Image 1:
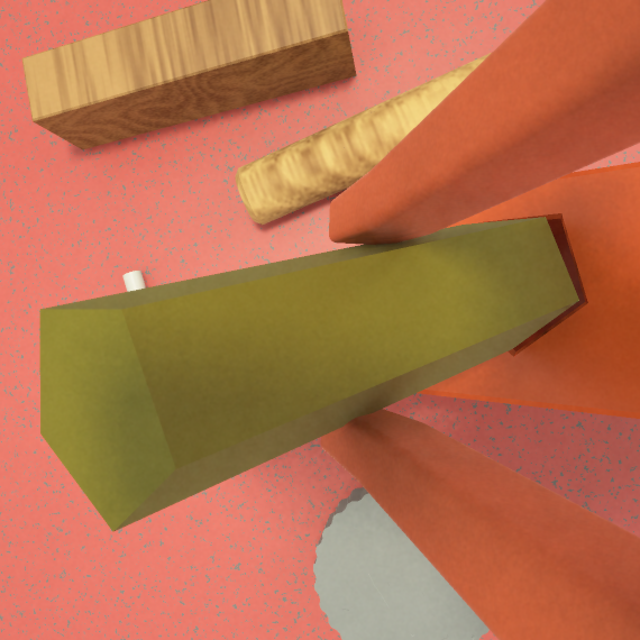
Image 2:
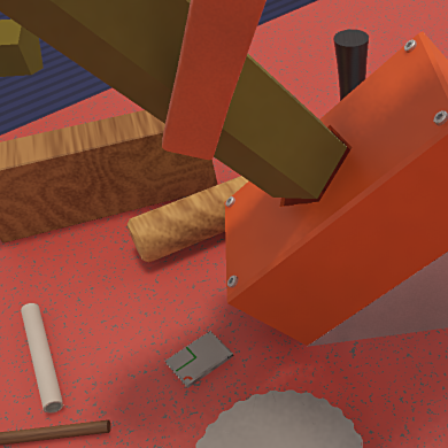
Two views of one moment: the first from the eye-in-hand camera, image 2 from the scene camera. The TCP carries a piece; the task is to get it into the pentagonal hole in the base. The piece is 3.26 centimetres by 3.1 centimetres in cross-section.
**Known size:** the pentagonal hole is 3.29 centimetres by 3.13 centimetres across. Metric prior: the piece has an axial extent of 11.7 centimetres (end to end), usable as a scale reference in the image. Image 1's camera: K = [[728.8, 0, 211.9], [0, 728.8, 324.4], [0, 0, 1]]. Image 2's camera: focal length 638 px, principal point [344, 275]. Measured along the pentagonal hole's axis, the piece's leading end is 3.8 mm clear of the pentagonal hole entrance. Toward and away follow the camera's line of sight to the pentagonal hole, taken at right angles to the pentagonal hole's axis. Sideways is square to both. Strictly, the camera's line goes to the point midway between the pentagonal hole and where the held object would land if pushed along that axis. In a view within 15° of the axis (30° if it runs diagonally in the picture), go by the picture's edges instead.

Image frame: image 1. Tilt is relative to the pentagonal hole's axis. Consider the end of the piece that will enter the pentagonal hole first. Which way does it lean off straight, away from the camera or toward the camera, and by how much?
Away from the camera, 8.1°

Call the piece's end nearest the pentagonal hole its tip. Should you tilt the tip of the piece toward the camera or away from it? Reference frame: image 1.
toward

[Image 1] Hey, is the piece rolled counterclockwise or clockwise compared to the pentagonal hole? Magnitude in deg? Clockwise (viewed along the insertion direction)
clockwise, 0.6°

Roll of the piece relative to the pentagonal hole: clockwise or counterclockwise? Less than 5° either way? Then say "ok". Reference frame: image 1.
ok

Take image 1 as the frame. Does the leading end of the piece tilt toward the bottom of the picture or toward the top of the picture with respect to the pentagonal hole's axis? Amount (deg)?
up, 11.5°

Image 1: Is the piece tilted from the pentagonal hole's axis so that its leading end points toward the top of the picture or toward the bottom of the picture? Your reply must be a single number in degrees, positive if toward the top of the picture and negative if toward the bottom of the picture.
11.5

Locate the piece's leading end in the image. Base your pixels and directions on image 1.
[507, 278]

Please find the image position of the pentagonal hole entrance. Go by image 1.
[516, 280]

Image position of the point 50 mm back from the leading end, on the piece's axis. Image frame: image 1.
[385, 317]

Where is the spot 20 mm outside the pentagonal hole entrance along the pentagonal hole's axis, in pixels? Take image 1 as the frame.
[465, 274]

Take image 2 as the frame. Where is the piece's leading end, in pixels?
[305, 162]

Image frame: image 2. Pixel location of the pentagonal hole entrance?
[312, 168]

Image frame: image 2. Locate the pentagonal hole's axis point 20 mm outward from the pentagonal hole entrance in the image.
[271, 136]

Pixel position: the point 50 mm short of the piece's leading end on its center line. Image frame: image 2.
[206, 82]

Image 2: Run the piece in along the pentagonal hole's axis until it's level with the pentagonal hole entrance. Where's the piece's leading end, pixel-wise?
[313, 168]

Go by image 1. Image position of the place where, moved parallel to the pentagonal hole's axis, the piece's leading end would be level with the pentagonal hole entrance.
[516, 279]
